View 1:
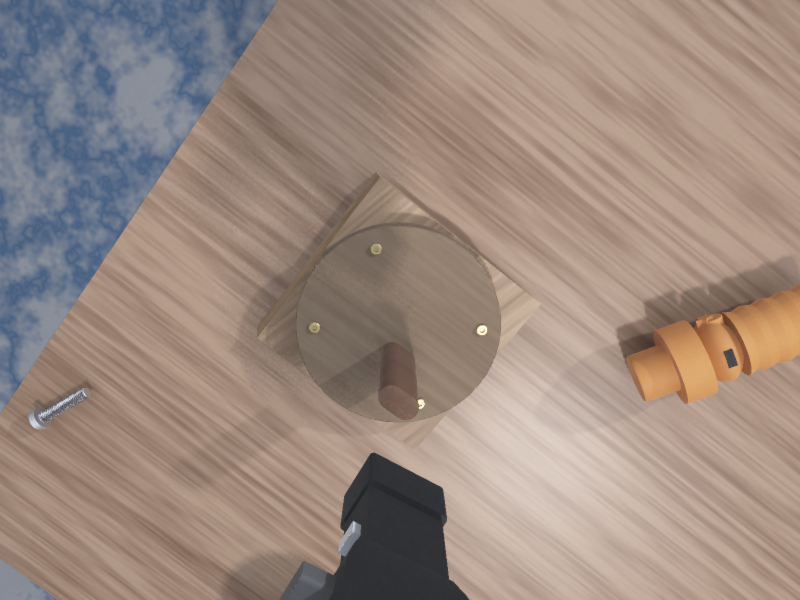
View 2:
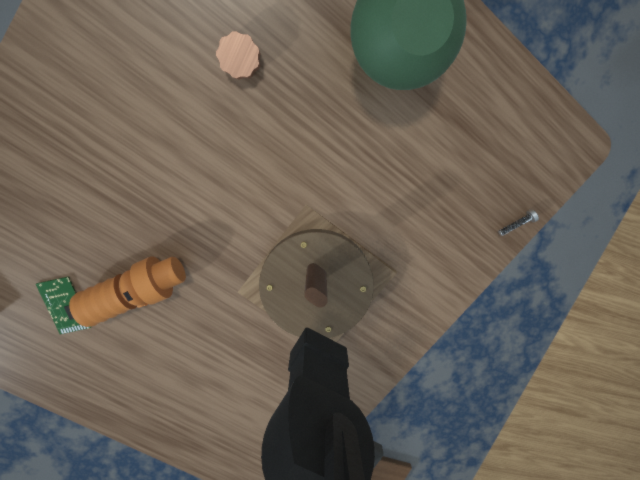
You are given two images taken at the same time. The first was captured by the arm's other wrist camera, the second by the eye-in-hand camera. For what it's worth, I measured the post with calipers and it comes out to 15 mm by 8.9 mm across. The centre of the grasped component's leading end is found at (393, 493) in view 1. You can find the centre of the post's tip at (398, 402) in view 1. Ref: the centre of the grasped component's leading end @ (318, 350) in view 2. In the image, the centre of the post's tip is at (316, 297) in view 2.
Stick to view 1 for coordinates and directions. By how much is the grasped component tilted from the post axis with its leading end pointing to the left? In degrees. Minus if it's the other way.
0.0

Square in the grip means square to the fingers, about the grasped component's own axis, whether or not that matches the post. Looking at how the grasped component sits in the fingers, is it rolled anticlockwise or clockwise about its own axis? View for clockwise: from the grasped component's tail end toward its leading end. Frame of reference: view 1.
anticlockwise

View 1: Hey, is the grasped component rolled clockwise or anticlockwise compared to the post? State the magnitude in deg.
anticlockwise, 8.0°

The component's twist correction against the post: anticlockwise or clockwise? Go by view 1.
The twist correction is clockwise.

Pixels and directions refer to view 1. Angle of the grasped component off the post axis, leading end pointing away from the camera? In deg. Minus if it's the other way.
0.0

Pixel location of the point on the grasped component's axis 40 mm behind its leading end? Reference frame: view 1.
(393, 598)

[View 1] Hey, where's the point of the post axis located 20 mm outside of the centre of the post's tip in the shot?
(399, 428)

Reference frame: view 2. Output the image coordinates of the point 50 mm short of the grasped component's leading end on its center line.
(318, 431)

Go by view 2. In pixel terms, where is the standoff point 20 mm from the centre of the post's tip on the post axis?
(315, 312)

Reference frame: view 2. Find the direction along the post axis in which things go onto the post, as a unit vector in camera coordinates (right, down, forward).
[-0.01, -0.26, 0.97]

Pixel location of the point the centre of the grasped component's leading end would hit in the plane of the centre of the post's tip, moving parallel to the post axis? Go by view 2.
(318, 298)

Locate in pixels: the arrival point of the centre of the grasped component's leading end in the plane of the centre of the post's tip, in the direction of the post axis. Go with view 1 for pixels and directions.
(393, 401)

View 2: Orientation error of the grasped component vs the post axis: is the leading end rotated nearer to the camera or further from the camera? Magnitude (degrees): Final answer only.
0.0°

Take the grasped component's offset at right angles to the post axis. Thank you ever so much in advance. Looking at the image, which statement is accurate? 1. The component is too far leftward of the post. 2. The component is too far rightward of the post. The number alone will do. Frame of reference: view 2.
2

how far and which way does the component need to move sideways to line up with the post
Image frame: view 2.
1.7 mm left
